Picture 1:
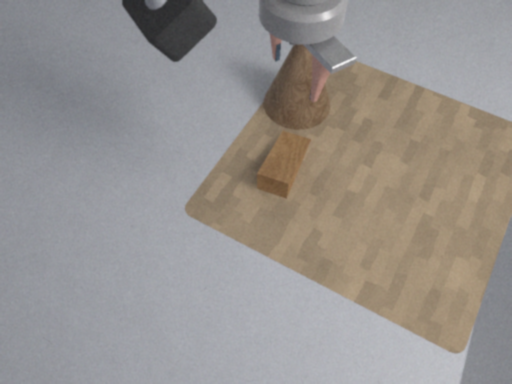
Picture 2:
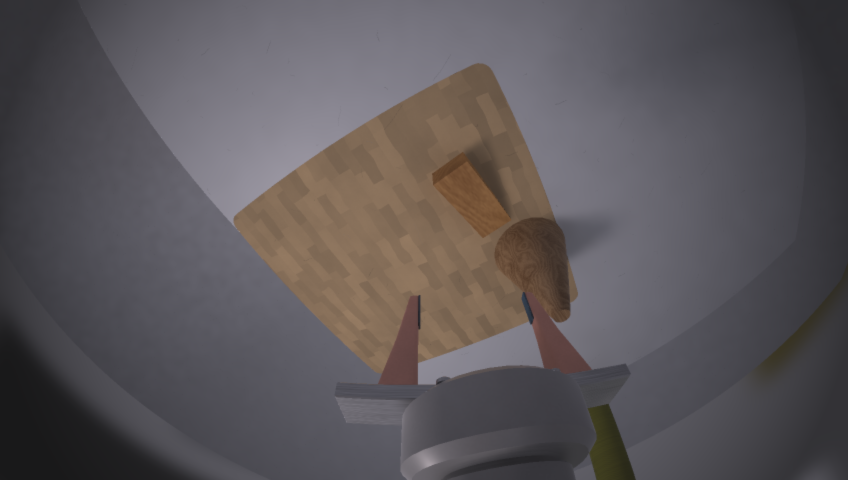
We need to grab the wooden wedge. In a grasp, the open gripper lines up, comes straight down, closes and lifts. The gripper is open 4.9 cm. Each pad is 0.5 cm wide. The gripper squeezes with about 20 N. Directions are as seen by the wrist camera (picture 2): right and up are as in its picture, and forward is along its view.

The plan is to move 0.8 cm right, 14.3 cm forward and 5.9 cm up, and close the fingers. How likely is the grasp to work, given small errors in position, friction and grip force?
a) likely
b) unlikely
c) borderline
b

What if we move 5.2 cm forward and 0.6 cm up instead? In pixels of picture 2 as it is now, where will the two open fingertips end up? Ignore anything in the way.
[421, 273] and [497, 271]

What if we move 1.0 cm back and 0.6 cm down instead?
[420, 316] and [527, 312]
